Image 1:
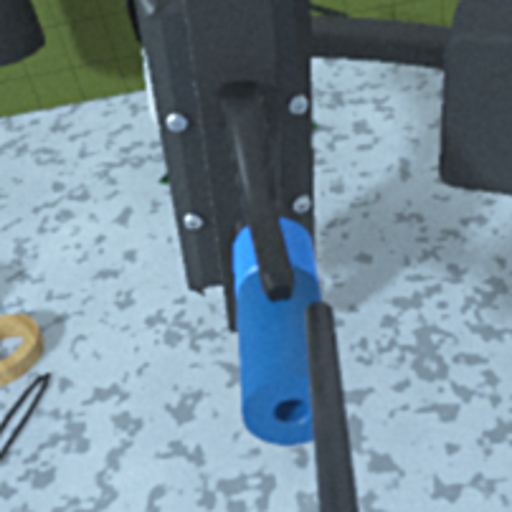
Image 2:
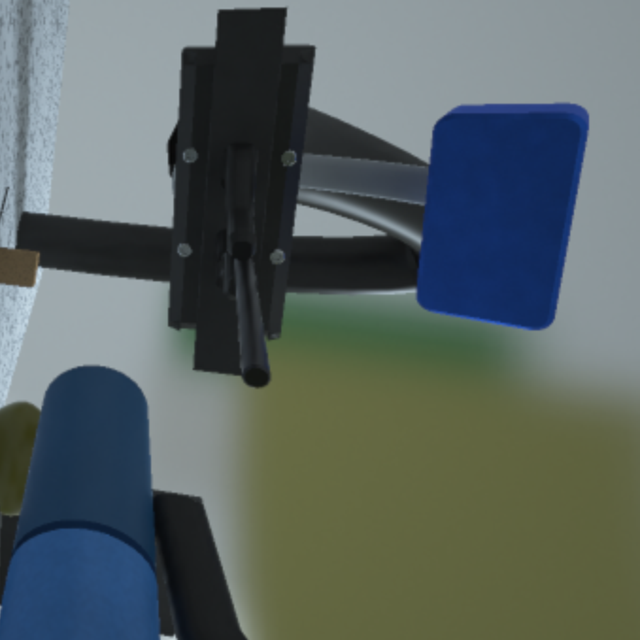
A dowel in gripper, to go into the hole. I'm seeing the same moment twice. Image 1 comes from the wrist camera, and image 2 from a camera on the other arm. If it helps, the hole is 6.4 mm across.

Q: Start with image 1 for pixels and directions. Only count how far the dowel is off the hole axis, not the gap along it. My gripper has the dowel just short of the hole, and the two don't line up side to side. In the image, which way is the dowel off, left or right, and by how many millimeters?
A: Right, 7.0 mm
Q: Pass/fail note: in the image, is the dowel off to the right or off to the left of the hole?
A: Off to the right
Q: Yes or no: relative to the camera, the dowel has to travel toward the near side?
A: No
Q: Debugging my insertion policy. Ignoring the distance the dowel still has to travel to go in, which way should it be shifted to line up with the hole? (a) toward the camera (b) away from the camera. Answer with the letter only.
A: b
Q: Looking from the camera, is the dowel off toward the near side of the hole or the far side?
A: Near side
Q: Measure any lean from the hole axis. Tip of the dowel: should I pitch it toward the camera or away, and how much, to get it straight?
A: Toward, 8°
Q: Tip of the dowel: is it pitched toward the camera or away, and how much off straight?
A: Away, 8°
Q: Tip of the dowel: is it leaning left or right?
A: Right.
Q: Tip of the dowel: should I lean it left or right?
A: Left.
